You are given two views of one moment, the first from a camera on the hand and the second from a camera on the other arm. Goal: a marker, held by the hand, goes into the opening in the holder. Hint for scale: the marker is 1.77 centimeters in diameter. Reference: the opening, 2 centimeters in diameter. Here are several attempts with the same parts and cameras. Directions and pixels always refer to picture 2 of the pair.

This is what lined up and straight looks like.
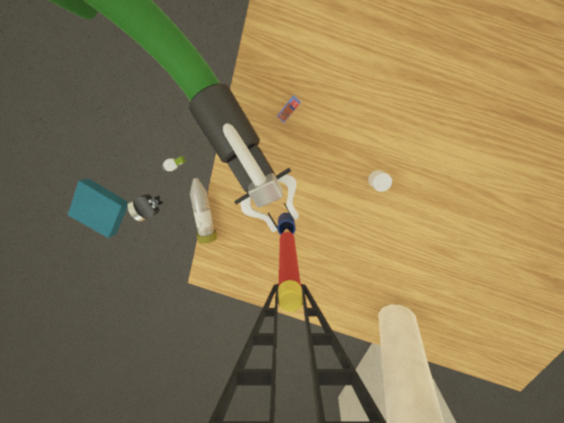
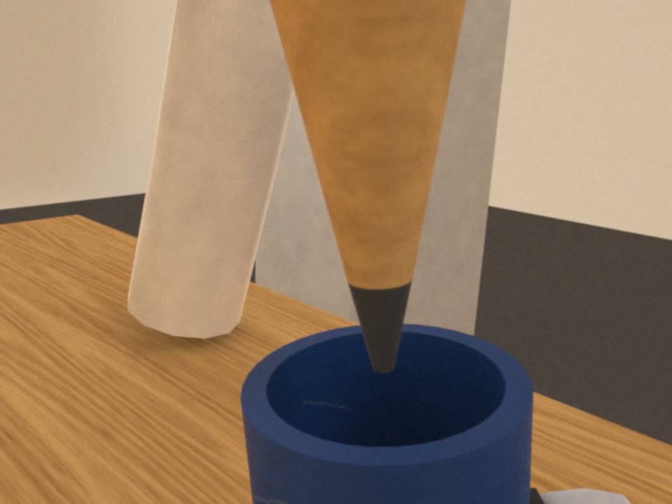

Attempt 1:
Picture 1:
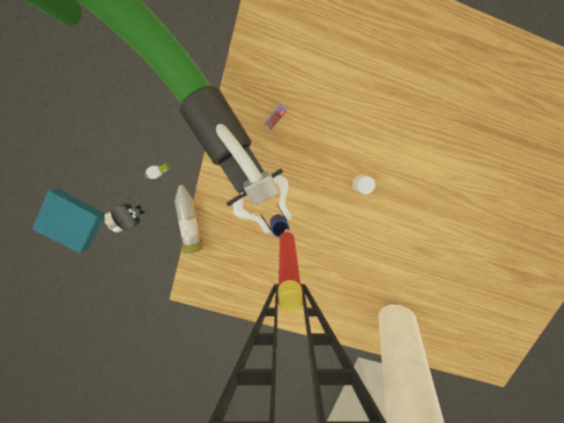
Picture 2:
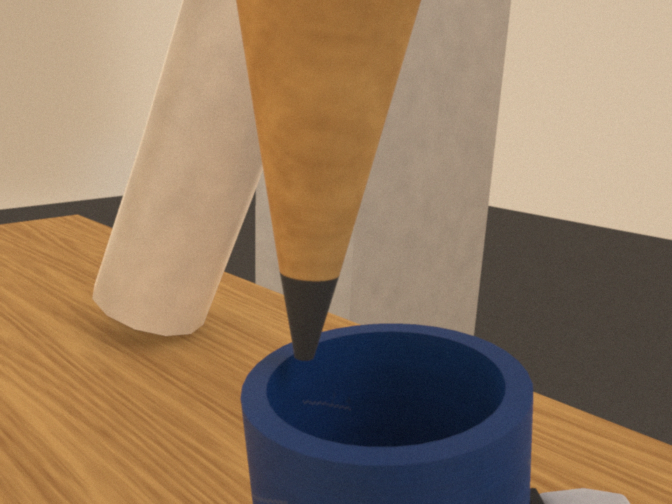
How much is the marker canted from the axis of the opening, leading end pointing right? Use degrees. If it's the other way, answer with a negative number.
-7.6
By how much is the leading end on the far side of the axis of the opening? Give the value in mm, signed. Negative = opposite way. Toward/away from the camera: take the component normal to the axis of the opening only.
3.9
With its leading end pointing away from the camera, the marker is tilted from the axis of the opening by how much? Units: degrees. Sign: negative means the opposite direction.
-1.8

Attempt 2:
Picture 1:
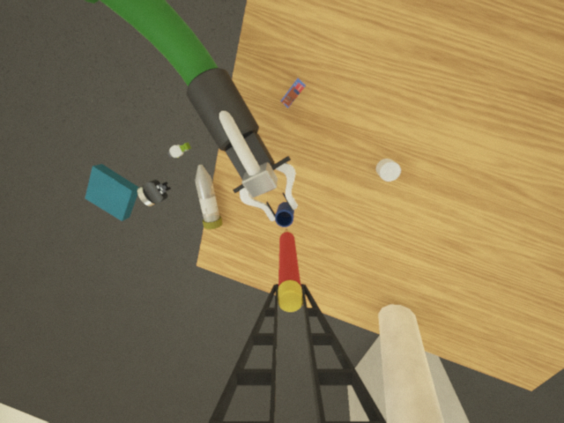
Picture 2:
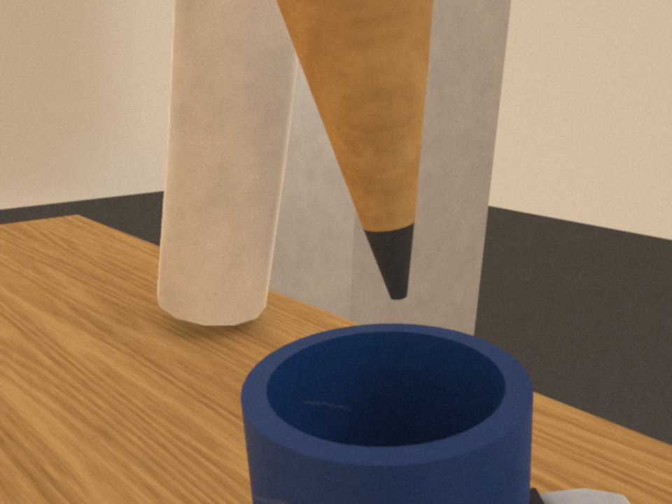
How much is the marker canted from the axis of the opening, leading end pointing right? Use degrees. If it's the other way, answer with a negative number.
5.7
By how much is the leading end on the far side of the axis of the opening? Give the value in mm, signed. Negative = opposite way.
13.6
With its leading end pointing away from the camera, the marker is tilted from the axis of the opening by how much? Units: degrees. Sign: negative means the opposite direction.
1.9

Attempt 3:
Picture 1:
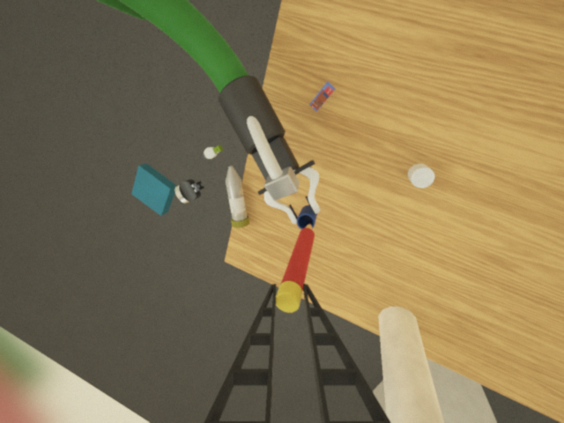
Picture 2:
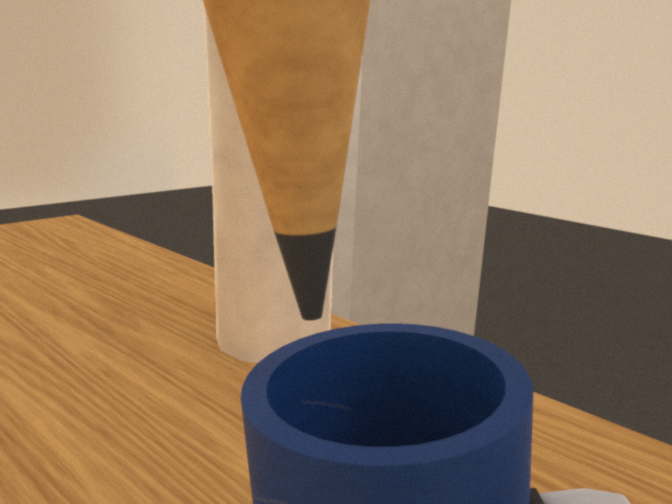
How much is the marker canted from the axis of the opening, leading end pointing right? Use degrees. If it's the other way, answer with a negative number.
0.0
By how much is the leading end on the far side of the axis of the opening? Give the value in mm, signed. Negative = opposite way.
2.6
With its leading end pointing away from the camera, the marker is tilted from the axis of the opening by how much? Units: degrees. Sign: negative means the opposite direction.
0.0

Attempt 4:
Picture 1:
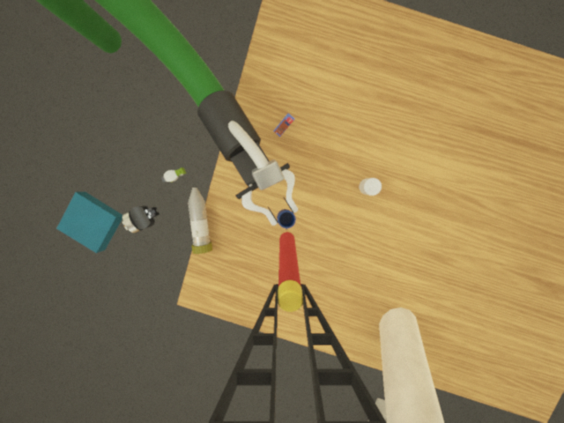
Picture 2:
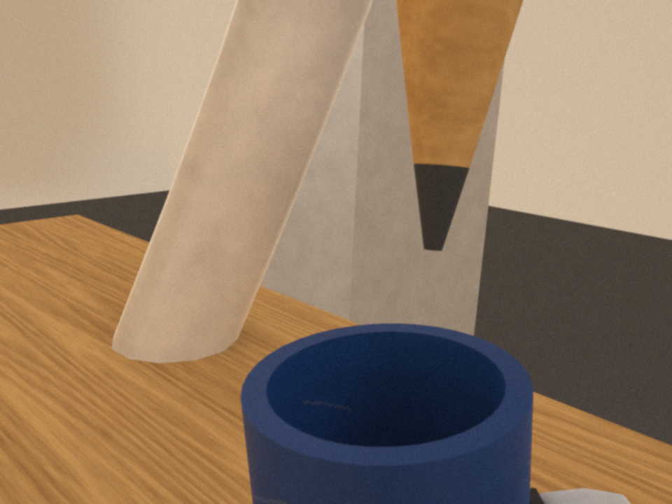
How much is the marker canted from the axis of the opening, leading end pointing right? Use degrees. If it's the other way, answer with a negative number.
-7.0
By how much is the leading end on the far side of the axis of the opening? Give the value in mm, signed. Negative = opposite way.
10.6
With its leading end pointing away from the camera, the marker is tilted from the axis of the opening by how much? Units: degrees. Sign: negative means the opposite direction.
-10.9
